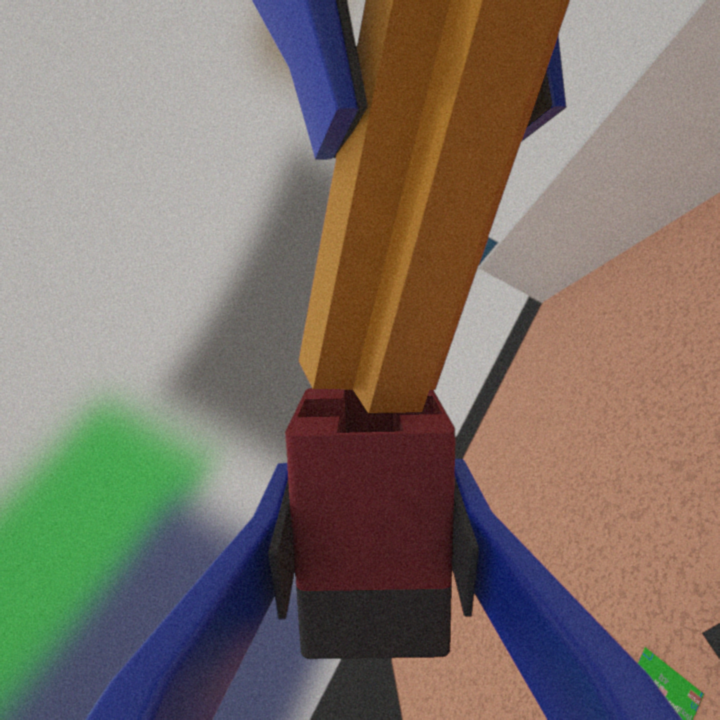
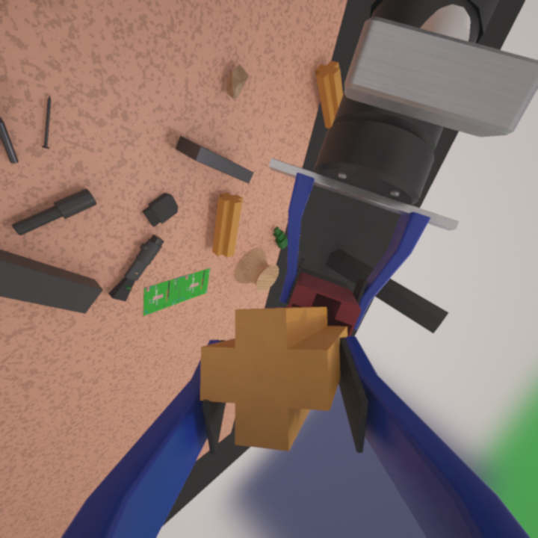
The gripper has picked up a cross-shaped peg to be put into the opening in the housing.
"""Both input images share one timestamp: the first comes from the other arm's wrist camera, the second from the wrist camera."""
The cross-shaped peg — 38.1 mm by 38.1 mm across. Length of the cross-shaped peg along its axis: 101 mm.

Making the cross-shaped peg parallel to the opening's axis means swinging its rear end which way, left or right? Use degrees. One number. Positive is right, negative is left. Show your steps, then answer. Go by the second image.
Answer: Leading end at (314, 339)
50 mm back along its center line: (297, 351)
If it were straight, that would be at (316, 384)
The difference has a component of 17.2 px left
At about 2.3 px/mm, that's 17.2 / 2.3 = 7.5 mm
Its rear end leans asin(7.5 / 50) = 9° that way, so its leading end points right
Answer: 9
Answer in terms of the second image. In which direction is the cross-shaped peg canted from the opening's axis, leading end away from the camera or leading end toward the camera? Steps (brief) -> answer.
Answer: Leading end at (314, 339)
50 mm back along its center line: (297, 351)
If it were straight, that would be at (316, 384)
The difference has a component of 30.5 px toward the camera
At about 2.13 px/mm, that's 30.5 / 2.13 = 14.3 mm
Its rear end leans asin(14.3 / 50) = 17° that way, so its leading end points away from the camera
Answer: Away
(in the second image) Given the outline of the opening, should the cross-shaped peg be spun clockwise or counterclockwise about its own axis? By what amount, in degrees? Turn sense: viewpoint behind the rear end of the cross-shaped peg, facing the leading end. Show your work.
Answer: Across its leading end, its midline runs from (313, 307) to (315, 372)
Matched to the opening, that would run from (326, 309) to (302, 369)
So it's rolled about 23° counterclockwise
Answer: Clockwise, 23°
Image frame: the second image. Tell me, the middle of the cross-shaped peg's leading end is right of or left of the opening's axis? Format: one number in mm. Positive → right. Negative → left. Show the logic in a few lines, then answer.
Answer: Leading end at (314, 339), opening at (317, 325)
Gap along the axis ≈ 7.2 mm
Pushed straight in, it lands at (314, 334)
Its miss has a component of 4.0 px left
Scale that way ≈ 1.65 px/mm
Offset = 4.0 / 1.65 = 2.4 mm
Answer: -2.4
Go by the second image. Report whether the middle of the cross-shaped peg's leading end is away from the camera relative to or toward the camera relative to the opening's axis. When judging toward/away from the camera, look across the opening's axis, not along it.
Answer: Away
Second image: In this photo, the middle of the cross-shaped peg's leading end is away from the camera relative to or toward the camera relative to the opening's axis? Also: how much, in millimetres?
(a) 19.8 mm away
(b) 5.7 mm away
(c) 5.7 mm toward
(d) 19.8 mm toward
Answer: b
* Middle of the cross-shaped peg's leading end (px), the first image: (368, 375)
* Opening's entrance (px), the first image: (369, 406)
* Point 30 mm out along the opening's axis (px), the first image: (366, 298)
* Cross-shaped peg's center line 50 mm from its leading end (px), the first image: (415, 196)
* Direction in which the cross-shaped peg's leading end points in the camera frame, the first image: [-0.22, 0.89, 0.40]
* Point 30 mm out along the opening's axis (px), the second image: (319, 346)
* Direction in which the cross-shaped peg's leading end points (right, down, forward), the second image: [0.29, 0.11, 0.95]
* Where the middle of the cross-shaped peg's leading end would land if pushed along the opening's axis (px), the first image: (368, 399)
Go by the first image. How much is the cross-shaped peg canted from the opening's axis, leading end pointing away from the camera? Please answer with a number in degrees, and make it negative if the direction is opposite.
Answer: 12
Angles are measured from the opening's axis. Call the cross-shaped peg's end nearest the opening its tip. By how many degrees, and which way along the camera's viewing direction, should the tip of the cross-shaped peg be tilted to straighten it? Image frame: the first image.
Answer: 12° toward the camera
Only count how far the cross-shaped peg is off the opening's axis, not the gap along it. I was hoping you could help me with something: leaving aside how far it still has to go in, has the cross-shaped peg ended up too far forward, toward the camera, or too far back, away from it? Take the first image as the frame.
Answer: back
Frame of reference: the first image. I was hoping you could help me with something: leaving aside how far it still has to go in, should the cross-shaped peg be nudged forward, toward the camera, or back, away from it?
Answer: forward
